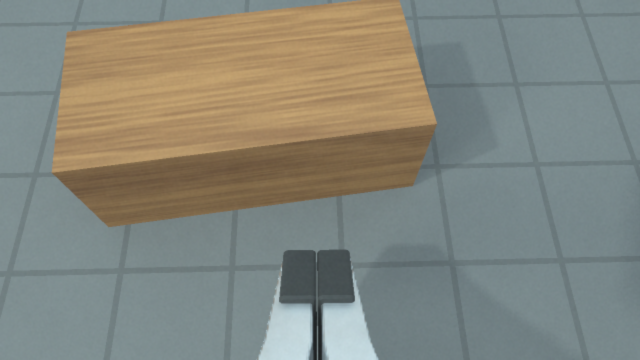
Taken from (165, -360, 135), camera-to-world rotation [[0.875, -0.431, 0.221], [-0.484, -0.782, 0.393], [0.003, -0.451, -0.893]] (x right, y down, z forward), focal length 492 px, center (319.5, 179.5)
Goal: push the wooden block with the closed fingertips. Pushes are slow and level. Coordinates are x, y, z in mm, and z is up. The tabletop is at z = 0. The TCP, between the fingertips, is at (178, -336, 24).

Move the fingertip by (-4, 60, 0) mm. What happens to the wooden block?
It slides, and turns clockwise by about 25° (seen from above).

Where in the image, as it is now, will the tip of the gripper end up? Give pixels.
(198, 105)

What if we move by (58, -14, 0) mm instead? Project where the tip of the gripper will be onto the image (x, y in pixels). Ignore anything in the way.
(555, 224)

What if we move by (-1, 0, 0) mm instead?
(311, 295)

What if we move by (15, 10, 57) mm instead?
(376, 72)
